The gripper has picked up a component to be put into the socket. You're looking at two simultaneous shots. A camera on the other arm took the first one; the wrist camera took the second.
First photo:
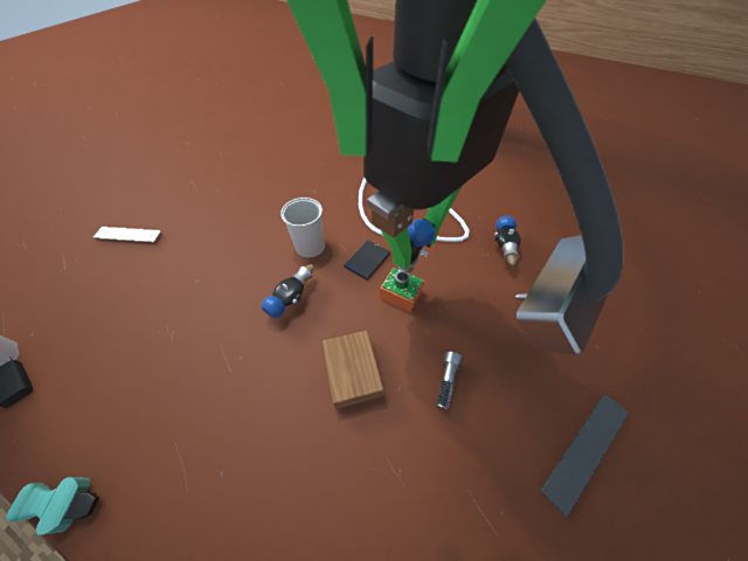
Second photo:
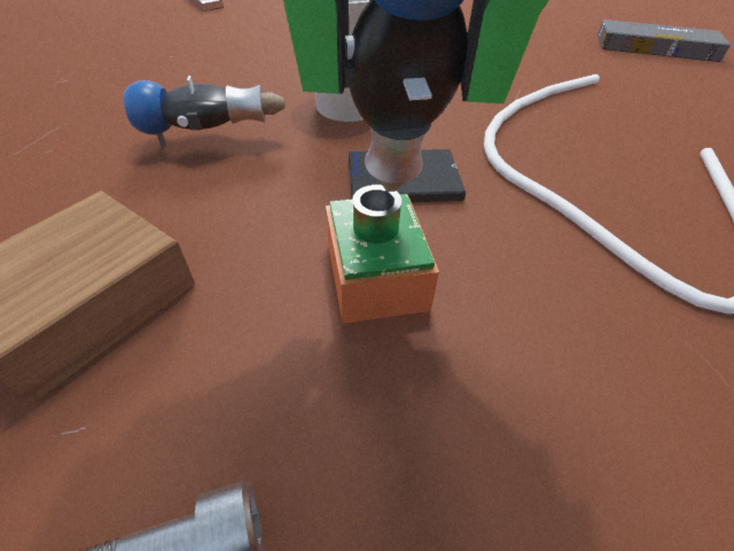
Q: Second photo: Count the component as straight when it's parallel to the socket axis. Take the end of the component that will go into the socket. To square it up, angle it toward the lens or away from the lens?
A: Toward the lens
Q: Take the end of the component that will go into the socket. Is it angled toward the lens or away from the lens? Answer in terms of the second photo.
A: Away from the lens
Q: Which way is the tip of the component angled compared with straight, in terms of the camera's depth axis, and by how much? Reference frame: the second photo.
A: Away from the camera, 9°
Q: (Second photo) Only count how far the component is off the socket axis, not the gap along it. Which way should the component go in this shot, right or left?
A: It should go left.
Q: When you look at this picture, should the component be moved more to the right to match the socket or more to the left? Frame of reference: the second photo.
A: left
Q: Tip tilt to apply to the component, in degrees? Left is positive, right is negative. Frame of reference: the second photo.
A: -2°
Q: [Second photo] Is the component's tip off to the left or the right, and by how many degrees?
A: The left, 2°
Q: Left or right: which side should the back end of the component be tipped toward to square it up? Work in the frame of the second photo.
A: Left
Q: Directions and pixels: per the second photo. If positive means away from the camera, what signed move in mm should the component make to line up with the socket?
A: -1.7 mm
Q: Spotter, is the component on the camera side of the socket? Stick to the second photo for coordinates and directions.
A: No
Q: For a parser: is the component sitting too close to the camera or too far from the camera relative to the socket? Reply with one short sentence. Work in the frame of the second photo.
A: It is too far from the camera.
